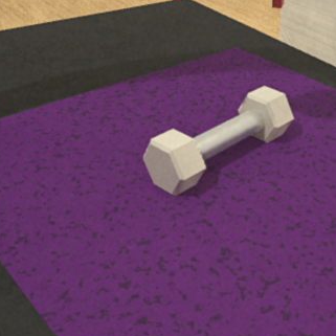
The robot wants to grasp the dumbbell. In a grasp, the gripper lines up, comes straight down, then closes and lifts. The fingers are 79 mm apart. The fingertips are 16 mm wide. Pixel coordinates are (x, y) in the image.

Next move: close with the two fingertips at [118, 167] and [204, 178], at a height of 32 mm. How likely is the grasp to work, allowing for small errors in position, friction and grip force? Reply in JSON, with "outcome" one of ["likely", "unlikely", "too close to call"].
{"outcome": "unlikely"}
